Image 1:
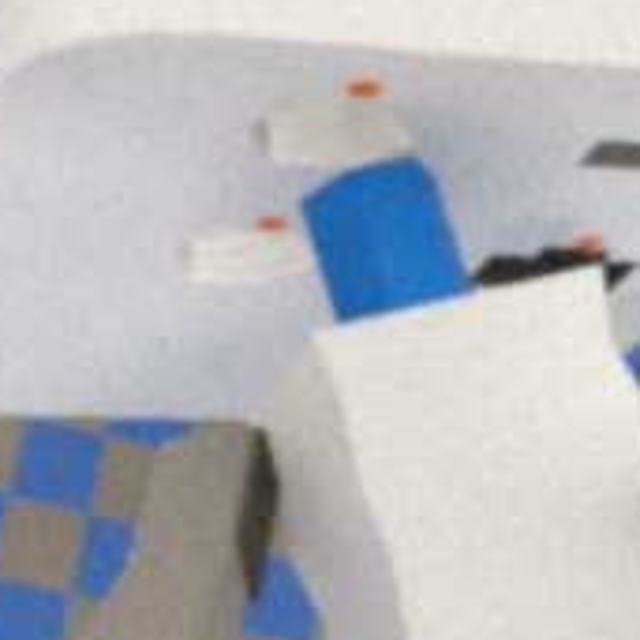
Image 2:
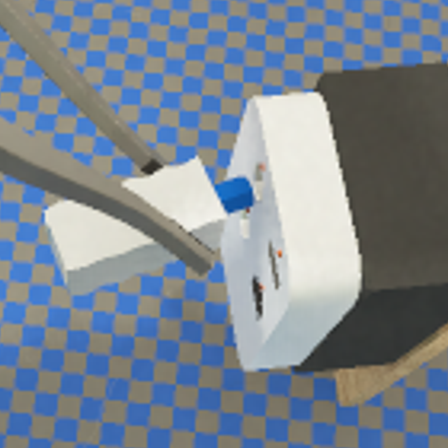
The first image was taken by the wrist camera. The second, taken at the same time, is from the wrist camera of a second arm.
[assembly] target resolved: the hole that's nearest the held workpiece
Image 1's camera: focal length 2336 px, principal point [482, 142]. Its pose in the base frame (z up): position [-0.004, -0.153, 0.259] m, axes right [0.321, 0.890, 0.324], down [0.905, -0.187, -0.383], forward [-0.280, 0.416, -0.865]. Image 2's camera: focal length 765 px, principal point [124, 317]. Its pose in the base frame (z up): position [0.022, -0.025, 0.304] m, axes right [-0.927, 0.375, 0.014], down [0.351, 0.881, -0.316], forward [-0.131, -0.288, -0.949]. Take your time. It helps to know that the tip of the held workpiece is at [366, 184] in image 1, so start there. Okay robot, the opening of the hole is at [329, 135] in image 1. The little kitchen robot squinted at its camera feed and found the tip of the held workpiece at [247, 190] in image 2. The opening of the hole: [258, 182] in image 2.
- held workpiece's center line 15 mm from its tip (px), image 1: [439, 408]
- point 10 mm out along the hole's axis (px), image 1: [336, 285]
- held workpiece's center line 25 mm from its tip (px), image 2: [157, 221]
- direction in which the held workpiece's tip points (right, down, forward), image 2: [0.93, -0.33, 0.14]
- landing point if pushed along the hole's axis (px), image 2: [259, 189]
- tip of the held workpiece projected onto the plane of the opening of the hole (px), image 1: [363, 136]
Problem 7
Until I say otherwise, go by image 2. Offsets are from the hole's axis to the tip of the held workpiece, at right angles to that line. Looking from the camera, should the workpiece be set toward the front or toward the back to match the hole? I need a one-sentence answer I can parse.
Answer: It should be set toward the back.
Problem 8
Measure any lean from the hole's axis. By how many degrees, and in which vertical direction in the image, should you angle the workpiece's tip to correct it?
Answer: 13° down
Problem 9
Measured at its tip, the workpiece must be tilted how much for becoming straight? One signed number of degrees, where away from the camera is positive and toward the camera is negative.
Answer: -8°
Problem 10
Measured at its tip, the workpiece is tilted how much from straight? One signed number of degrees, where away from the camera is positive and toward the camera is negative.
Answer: +8°
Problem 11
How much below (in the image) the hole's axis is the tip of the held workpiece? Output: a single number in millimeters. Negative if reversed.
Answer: 2
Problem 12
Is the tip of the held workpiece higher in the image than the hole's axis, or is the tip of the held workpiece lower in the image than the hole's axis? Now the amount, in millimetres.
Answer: 2 mm lower
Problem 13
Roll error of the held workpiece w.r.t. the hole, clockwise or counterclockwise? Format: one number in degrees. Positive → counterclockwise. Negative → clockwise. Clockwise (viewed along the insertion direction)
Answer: 2
